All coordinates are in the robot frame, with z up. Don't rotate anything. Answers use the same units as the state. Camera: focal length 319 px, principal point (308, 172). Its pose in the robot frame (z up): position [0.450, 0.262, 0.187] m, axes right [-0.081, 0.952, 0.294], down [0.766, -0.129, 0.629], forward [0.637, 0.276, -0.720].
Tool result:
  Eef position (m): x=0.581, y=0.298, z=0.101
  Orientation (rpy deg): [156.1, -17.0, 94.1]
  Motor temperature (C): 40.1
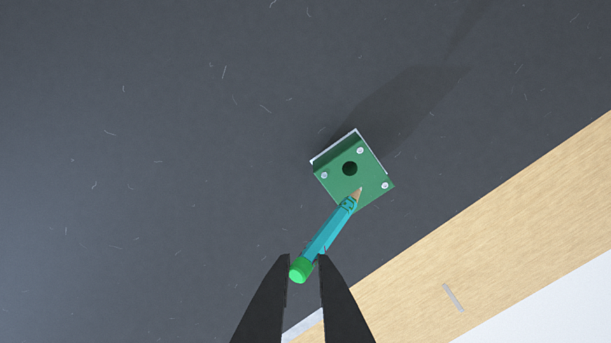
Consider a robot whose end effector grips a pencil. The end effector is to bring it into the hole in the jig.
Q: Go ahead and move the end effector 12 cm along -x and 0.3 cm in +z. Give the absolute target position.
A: x=0.461, y=0.298, z=0.104
